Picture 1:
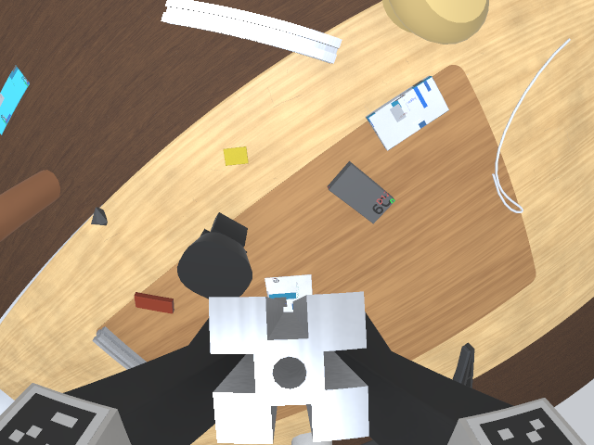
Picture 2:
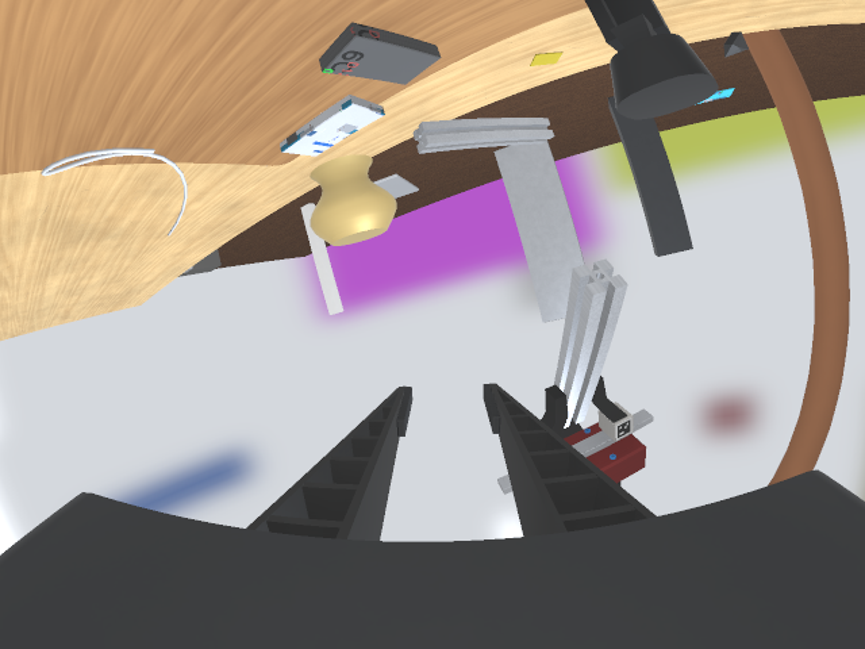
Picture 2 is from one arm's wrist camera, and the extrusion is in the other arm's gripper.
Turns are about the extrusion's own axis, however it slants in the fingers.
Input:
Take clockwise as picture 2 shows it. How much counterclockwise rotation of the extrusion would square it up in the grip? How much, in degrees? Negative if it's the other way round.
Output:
4

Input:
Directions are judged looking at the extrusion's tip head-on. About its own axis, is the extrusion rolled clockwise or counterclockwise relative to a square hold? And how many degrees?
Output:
4° clockwise
